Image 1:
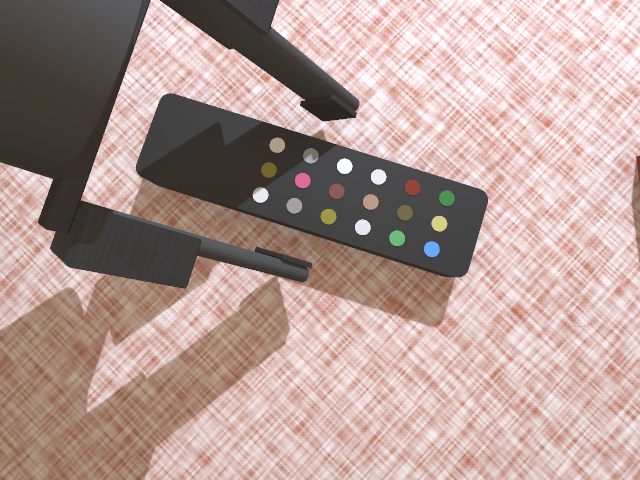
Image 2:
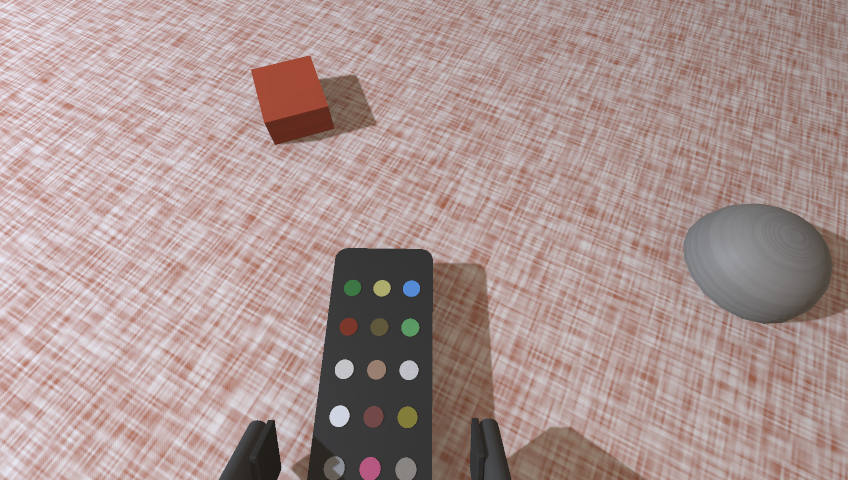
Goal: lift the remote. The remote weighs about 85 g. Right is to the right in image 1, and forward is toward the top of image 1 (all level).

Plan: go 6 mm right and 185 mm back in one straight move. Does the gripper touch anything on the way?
Yes.
